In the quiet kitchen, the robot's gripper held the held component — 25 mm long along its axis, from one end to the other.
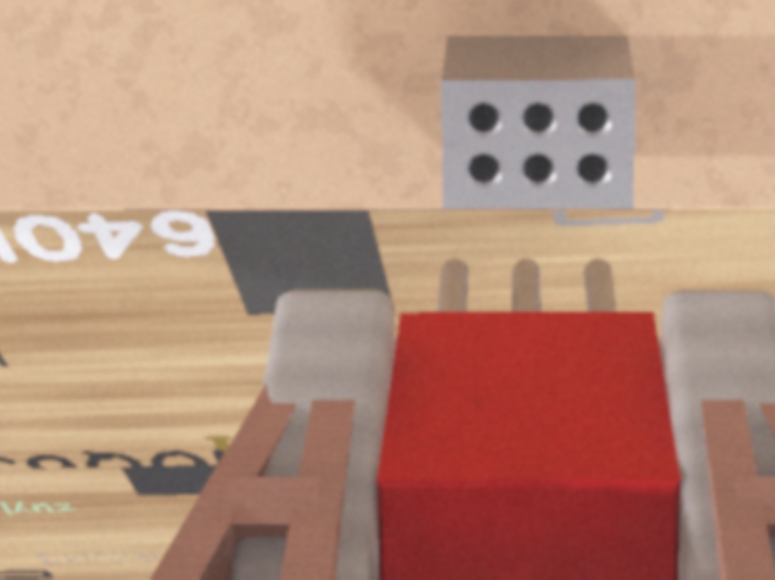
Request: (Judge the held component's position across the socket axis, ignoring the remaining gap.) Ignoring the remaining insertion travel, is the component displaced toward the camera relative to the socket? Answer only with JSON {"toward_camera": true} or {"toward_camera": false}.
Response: {"toward_camera": true}

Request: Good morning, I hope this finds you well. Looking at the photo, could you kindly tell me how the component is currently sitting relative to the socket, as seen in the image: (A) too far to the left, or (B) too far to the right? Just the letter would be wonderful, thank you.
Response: A

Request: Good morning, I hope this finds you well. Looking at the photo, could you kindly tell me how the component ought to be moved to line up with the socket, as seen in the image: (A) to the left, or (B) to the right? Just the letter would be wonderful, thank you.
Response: B

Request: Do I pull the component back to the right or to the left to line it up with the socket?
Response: right
